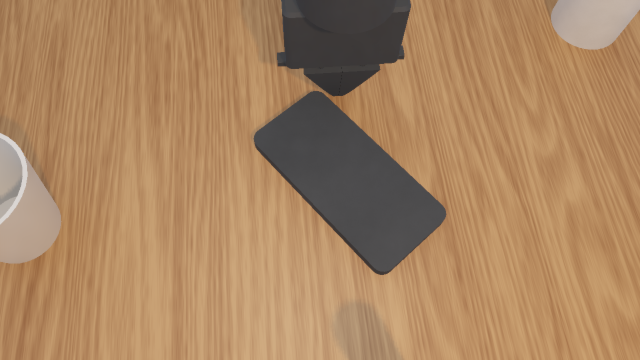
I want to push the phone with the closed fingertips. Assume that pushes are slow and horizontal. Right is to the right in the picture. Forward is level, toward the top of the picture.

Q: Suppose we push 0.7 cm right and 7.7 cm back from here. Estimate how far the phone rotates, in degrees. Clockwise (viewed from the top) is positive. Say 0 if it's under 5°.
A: -18
